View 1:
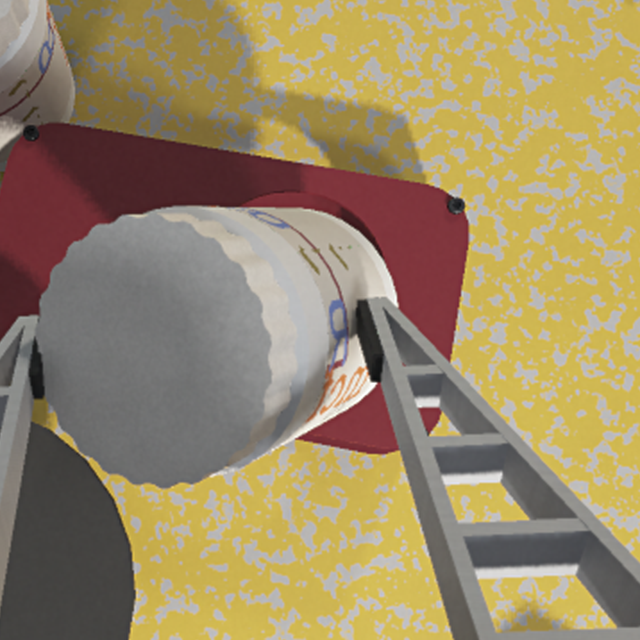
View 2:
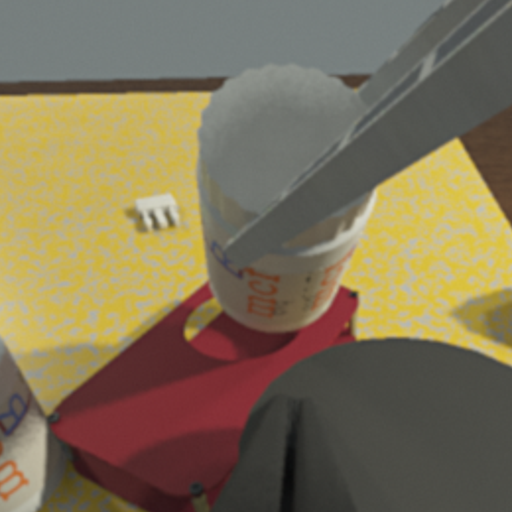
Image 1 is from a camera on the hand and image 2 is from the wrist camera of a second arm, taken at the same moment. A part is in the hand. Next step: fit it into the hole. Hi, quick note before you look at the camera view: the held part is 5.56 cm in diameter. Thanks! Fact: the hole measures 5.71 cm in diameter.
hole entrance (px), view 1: (290, 280)
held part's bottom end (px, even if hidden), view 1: (295, 315)
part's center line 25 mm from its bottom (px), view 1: (256, 325)
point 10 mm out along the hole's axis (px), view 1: (293, 272)
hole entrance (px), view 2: (243, 321)
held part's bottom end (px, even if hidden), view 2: (273, 272)
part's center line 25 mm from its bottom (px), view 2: (278, 241)
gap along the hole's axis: 30 mm
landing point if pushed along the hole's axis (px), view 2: (276, 328)
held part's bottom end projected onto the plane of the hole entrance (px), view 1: (288, 336)
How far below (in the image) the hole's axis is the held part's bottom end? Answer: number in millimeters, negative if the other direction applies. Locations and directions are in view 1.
17
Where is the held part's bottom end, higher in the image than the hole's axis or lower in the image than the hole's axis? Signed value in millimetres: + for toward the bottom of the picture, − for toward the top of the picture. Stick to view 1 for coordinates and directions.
17
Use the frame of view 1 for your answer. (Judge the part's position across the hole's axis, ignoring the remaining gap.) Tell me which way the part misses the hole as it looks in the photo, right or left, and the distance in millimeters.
Left, 1 millimeter
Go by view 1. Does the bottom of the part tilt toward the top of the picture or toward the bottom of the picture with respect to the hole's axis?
up
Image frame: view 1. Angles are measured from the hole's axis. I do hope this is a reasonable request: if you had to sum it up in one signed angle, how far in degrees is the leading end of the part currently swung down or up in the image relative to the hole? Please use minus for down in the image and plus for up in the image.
+16°
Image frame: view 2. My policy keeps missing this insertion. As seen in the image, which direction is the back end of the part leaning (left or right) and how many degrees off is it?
Right, 5 degrees
